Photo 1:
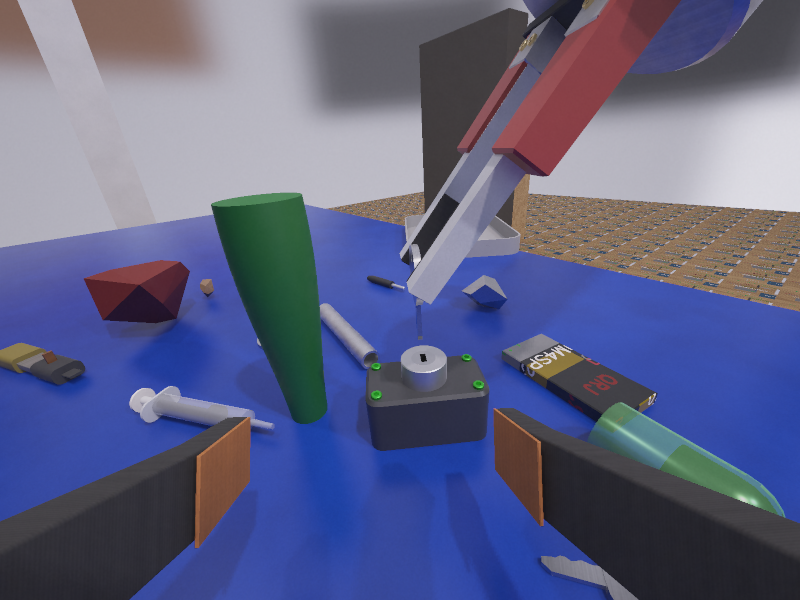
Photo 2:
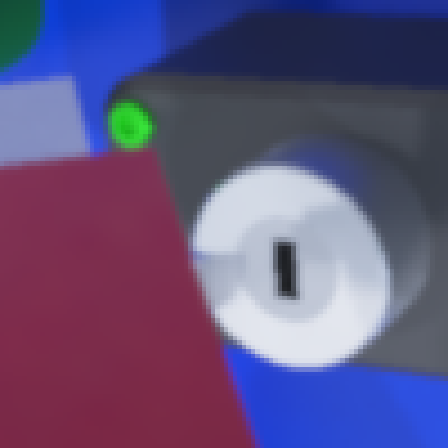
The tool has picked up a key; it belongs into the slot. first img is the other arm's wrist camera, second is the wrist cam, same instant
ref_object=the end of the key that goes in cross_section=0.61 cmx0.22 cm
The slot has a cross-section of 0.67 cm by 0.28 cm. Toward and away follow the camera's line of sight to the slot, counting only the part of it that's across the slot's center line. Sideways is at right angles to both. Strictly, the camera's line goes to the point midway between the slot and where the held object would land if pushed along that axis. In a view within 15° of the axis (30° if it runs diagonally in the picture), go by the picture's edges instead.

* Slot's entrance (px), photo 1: (423, 357)
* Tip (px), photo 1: (419, 338)
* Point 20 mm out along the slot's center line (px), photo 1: (421, 322)
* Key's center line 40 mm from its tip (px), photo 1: (414, 259)
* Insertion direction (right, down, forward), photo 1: [0.07, 0.90, 0.43]
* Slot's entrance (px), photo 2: (285, 269)
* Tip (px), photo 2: (236, 261)
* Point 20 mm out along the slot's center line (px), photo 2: (193, 340)
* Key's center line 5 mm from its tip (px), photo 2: (212, 275)
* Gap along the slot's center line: 8.7 mm
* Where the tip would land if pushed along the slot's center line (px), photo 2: (276, 232)
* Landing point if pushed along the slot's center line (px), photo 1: (420, 353)
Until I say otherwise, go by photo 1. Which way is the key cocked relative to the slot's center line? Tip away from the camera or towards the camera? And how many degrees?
Towards, 4 deg
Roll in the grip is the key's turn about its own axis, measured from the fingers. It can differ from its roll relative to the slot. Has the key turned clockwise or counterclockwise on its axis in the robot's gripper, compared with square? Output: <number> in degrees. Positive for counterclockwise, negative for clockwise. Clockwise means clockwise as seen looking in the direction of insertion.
0
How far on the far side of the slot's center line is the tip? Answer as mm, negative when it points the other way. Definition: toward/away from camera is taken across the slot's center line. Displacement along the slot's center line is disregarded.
+3.9
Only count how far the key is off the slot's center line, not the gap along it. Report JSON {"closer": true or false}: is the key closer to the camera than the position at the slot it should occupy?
{"closer": false}
